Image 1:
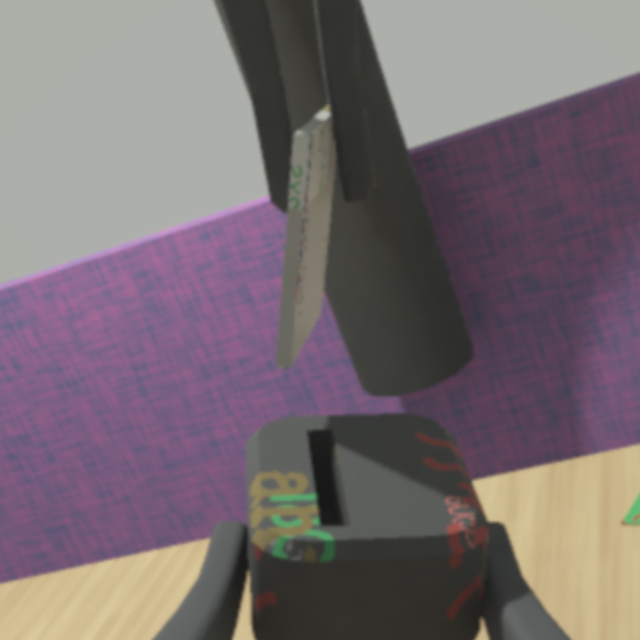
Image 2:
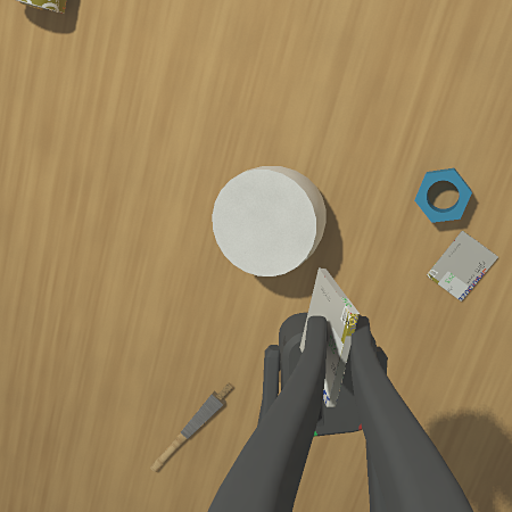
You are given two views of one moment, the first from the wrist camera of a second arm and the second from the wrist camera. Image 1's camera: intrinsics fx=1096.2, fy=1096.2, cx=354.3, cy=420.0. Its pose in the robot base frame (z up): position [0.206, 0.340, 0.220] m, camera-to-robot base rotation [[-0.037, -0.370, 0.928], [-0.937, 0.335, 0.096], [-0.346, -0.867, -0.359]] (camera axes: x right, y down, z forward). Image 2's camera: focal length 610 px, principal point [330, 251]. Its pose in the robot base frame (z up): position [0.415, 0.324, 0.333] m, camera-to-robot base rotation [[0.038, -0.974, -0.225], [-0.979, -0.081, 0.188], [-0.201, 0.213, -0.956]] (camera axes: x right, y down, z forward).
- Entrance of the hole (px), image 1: [326, 474]
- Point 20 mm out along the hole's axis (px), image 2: [327, 427]
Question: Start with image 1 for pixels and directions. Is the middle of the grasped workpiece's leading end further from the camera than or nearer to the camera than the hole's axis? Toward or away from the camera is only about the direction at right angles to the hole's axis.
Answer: Further
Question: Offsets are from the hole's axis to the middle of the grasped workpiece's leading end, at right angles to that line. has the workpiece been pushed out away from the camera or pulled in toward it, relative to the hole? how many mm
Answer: pushed out away from the camera, 29.5 mm
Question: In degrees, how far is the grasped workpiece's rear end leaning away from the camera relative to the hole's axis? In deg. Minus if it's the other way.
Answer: 0.2
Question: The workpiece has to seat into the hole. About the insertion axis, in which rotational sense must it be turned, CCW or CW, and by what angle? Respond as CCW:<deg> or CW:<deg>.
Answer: CCW:14.5
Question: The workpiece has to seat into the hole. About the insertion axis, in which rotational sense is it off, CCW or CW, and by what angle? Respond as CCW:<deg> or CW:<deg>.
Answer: CW:14.5
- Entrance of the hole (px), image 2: [317, 390]
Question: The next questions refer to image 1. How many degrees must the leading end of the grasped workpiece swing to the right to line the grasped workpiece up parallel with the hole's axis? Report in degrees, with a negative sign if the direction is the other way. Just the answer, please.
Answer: 5.0
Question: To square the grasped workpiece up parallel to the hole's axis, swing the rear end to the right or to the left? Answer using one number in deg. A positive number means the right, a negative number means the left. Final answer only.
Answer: -5.0
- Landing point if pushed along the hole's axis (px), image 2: [309, 299]
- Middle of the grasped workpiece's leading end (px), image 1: [299, 339]
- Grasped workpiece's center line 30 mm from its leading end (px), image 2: [340, 357]
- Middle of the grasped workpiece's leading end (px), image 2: [312, 308]
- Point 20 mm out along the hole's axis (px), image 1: [327, 325]
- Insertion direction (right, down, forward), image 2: [-0.16, -0.30, 0.94]
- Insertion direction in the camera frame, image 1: [-0.02, 0.90, 0.43]
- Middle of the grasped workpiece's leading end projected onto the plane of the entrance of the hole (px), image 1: [299, 380]
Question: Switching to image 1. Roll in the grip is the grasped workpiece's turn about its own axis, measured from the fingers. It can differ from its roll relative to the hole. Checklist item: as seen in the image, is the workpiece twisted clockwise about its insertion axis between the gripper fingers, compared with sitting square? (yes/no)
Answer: Yes
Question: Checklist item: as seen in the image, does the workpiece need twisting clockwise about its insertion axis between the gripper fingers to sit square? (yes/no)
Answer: No
